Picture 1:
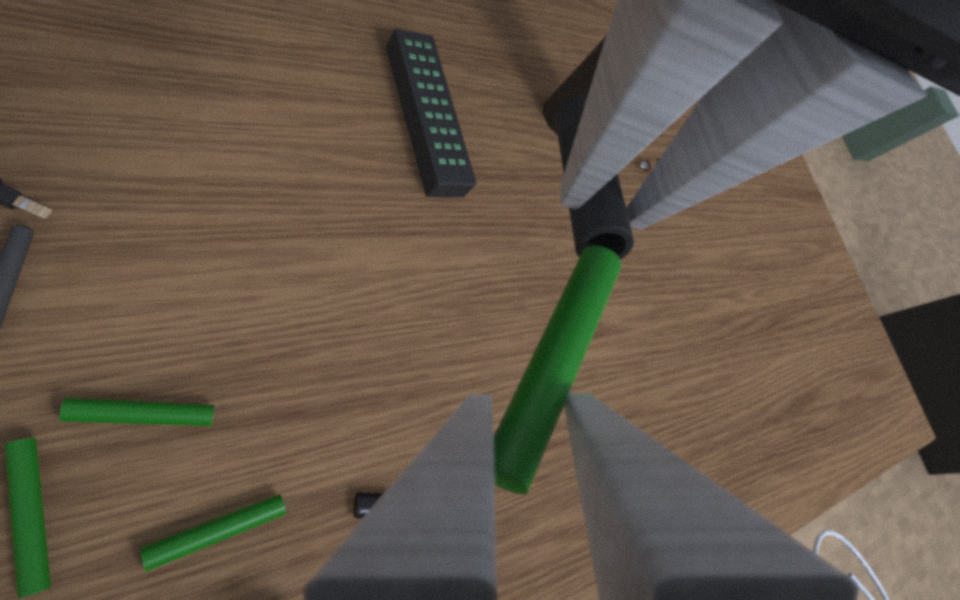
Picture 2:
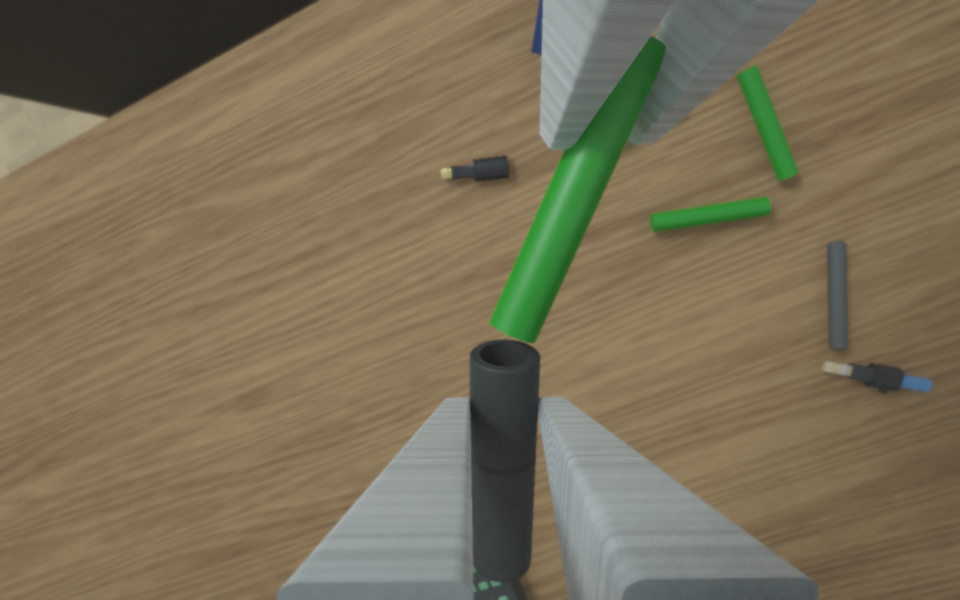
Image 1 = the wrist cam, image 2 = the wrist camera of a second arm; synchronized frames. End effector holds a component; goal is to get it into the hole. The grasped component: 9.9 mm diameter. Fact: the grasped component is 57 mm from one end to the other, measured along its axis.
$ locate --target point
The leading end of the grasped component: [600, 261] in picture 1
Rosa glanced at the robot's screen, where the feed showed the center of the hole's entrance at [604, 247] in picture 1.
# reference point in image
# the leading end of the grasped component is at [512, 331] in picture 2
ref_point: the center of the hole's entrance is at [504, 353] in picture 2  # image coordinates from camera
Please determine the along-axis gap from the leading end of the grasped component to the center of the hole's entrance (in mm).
4.5 mm
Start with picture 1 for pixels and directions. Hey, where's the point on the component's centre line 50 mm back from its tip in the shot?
[518, 444]
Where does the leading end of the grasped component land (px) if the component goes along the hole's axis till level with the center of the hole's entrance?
[598, 247]
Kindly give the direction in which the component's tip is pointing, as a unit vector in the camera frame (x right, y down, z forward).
[0.44, -0.73, 0.53]
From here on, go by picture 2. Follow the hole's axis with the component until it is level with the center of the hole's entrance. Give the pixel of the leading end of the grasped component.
[511, 352]
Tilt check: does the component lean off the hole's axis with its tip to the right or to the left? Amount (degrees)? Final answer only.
Left, 22 degrees
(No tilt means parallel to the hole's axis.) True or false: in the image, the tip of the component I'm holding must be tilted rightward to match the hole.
True
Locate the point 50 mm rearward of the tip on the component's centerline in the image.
[623, 84]
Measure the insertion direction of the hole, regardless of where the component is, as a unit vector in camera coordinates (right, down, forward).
[0.01, 0.93, 0.37]
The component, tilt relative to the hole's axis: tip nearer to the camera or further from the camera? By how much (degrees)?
Nearer, 13 degrees
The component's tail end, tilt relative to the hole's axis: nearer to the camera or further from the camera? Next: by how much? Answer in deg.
Further, 13 degrees
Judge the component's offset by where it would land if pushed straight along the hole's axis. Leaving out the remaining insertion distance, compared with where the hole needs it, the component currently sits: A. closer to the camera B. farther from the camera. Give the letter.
B
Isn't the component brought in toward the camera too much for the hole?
No
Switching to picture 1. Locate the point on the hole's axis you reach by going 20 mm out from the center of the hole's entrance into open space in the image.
[618, 314]
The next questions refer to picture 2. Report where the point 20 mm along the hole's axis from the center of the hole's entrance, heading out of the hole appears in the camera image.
[506, 257]
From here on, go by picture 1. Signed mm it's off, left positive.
1.5 mm
